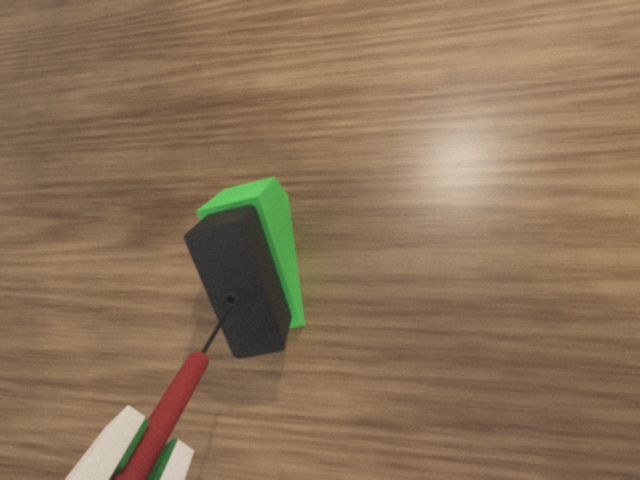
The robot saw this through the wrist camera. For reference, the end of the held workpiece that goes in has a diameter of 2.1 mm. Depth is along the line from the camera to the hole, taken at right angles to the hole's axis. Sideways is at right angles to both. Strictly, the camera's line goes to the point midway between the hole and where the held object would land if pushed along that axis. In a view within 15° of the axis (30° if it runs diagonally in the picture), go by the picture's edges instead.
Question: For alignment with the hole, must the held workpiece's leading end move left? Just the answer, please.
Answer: Yes
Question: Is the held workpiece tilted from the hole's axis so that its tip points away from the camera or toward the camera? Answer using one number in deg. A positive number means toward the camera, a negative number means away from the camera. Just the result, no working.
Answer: -2
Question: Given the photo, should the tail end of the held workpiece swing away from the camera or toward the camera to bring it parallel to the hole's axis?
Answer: Away
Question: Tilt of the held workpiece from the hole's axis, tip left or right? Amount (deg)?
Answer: Right, 1°
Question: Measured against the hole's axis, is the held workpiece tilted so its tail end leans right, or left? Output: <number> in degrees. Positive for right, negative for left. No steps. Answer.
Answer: -1
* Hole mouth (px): x=230, y=300
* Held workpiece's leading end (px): x=228, y=309
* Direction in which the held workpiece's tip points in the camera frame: [0.06, -0.32, 0.94]
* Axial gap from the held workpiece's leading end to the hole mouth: 5.9 mm
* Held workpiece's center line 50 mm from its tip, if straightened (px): x=187, y=386
